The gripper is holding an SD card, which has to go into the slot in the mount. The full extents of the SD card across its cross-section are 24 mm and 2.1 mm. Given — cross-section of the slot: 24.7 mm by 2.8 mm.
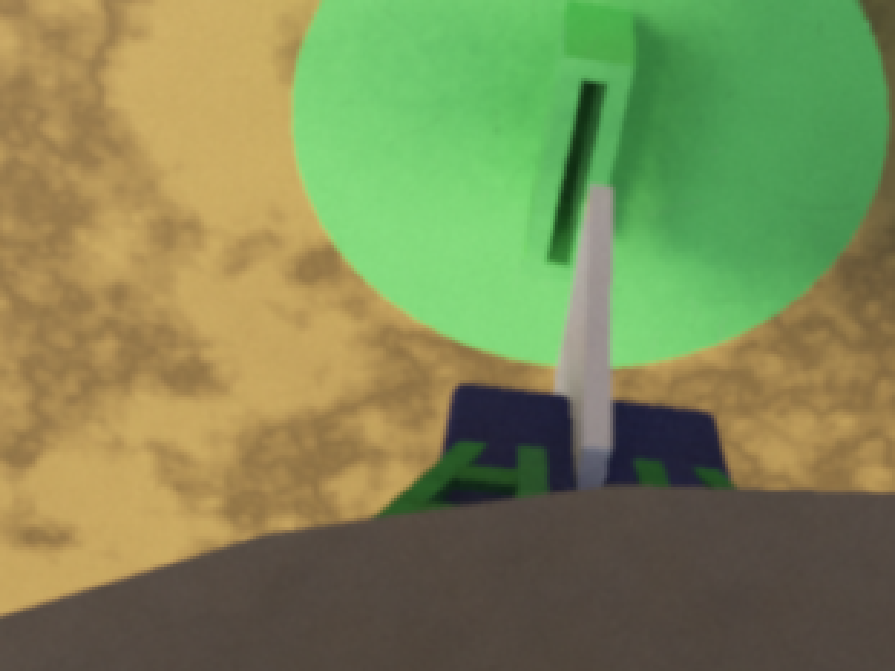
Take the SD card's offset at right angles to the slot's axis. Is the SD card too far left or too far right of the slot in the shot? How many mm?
Right, 1.3 mm
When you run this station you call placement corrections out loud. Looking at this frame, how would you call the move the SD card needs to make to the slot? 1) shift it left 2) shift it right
1
